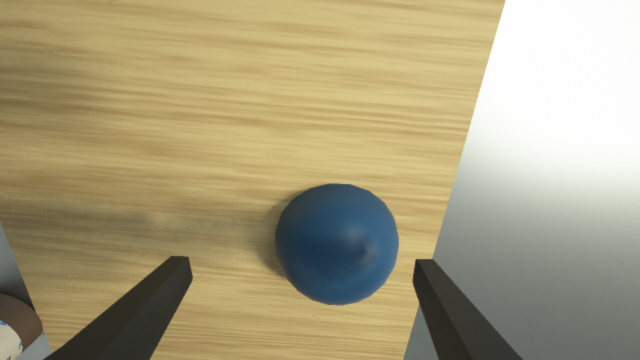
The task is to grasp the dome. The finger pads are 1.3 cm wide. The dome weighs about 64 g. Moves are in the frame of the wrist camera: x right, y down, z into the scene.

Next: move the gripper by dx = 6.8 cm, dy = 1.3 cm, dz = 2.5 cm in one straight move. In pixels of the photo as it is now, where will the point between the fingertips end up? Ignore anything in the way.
[437, 279]

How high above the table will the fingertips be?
3.0 cm

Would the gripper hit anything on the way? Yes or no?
Yes

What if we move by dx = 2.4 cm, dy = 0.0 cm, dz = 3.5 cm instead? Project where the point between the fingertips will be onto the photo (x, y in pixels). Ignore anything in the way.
[349, 248]

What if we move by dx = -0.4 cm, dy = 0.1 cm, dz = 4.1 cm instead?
[299, 246]
